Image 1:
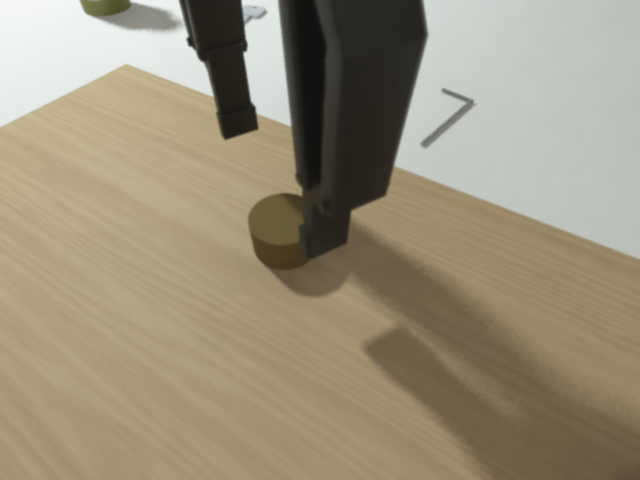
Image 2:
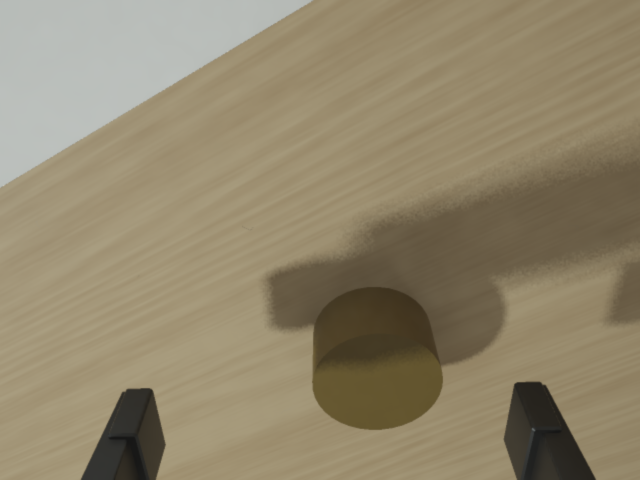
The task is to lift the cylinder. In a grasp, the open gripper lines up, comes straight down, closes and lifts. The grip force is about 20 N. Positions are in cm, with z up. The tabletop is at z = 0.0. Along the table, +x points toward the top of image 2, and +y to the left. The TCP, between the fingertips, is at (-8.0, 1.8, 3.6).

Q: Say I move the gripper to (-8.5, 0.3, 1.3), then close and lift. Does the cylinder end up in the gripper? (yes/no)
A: yes

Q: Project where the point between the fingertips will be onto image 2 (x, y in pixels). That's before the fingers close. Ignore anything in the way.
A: (382, 367)

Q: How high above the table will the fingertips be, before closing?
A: 1.3 cm
